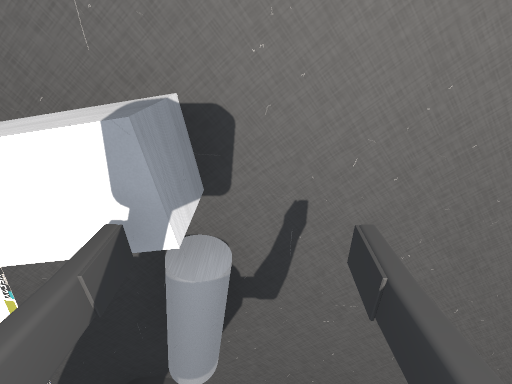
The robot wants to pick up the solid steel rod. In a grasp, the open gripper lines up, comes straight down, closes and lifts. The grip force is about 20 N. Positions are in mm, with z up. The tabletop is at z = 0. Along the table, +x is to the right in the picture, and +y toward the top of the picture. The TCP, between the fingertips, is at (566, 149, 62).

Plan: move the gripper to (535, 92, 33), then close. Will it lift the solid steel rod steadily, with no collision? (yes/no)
no
